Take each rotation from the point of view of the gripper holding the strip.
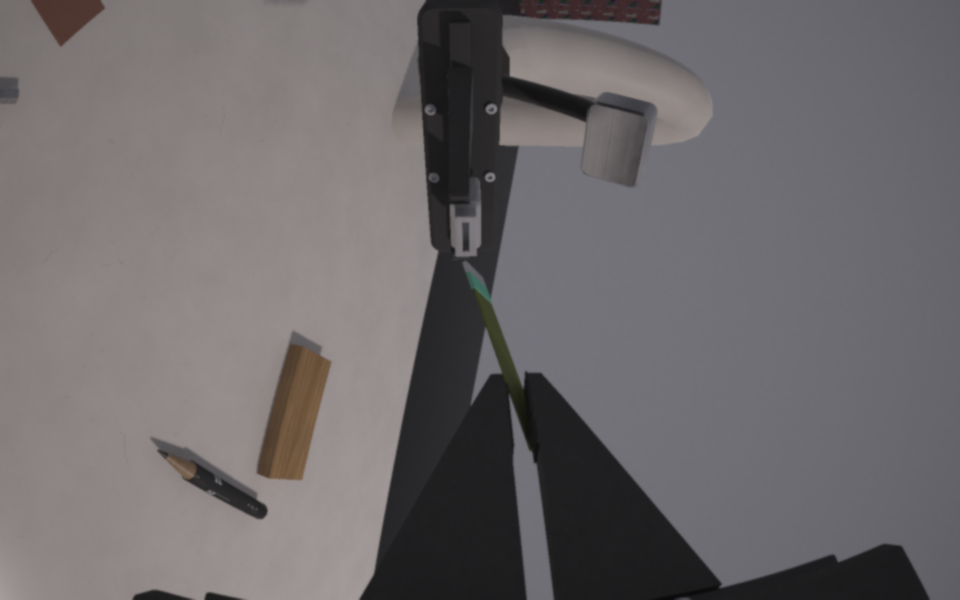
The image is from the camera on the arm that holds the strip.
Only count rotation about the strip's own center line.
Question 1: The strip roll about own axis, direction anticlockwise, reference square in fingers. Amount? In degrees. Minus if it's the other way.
29.8
